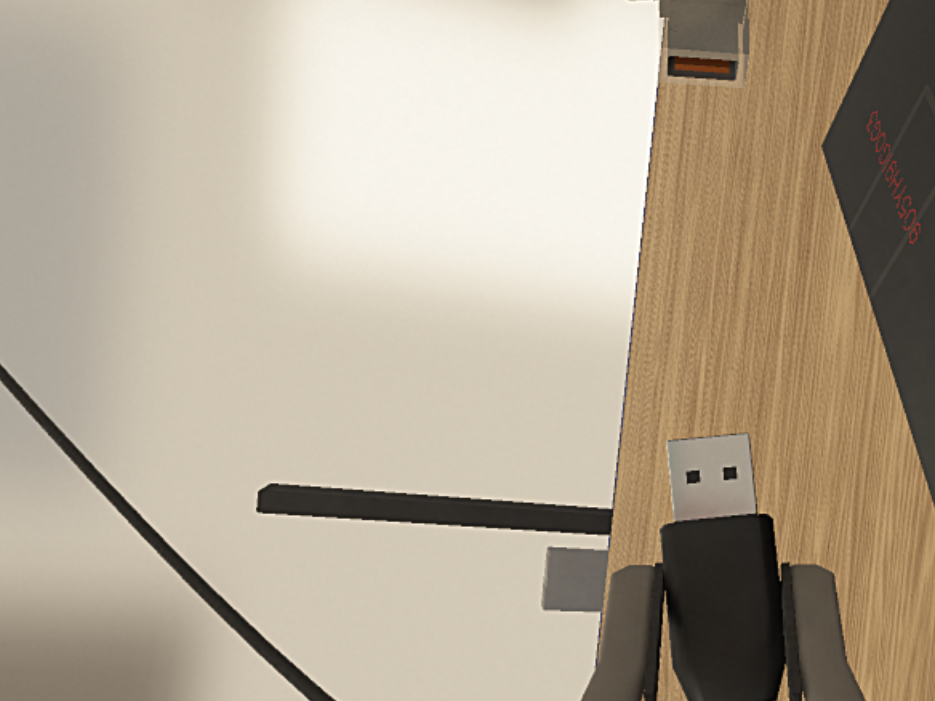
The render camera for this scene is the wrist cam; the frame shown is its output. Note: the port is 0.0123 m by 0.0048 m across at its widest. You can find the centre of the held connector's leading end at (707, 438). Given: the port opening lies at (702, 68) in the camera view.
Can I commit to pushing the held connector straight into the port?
Not yet. Swing the held connector's tail end 6 degrees to the left and 10 degrees nearer to the camera, pivoting on its tip. Roll it 6 degrees clockwise, as seen from its tail end. Move the held connector 0.9 mm to the left and 3.6 mm further from the camera. Then guide it straight in.
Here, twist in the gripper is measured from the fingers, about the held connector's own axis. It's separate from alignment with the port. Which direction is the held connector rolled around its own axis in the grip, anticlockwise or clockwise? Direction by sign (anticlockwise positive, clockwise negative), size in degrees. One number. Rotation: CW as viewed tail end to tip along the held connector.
-1
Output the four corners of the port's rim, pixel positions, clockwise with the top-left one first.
(668, 55), (738, 60), (735, 81), (666, 75)
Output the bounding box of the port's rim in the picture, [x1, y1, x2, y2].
[666, 55, 738, 81]
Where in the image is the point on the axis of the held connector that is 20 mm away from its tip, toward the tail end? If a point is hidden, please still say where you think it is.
(721, 575)
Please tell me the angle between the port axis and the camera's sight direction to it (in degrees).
47
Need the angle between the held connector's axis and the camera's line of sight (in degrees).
80
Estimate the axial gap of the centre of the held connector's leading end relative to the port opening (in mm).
70.6
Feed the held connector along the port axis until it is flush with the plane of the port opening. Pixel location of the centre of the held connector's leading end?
(707, 53)
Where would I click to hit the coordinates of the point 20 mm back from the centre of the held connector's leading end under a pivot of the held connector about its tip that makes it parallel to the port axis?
(707, 573)
